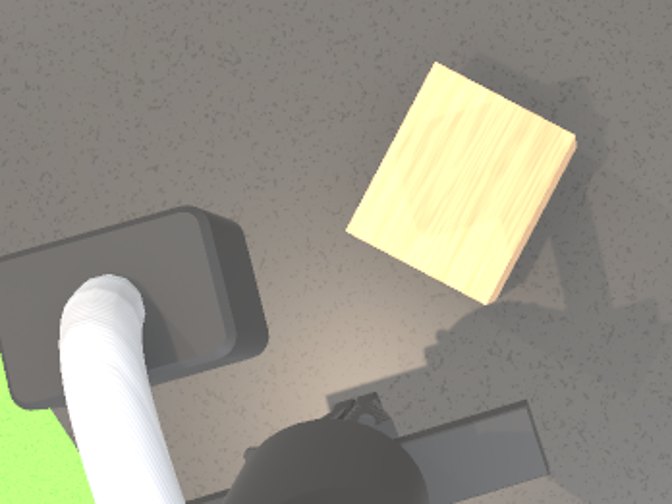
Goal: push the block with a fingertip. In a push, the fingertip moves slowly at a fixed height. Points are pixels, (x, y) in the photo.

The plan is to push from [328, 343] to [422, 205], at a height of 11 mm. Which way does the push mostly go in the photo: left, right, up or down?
up

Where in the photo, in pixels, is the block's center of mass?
[467, 187]

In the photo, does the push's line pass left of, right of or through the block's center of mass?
Left of it

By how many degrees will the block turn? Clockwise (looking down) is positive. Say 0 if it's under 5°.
10
